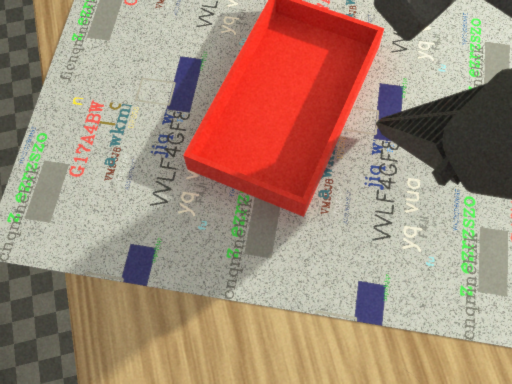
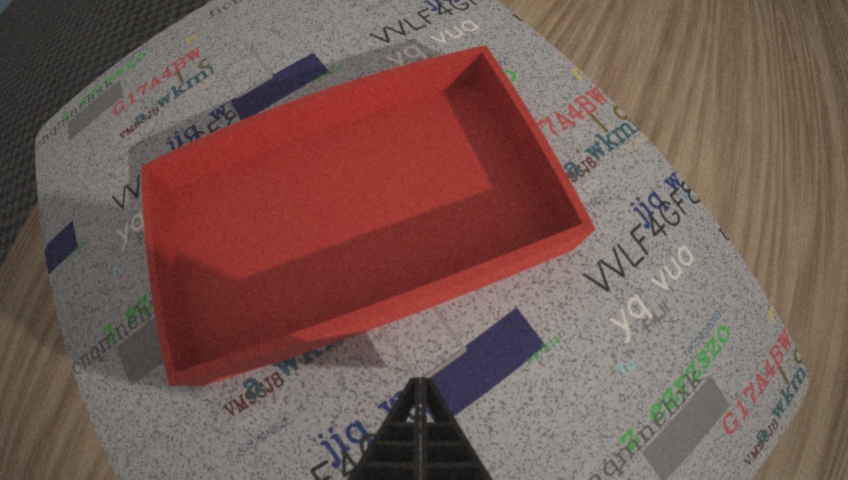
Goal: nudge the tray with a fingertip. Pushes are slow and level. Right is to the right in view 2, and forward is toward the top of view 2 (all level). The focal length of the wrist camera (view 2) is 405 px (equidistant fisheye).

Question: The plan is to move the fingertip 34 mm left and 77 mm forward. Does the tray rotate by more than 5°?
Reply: No

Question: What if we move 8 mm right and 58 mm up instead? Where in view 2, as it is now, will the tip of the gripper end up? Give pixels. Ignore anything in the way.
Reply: (463, 398)
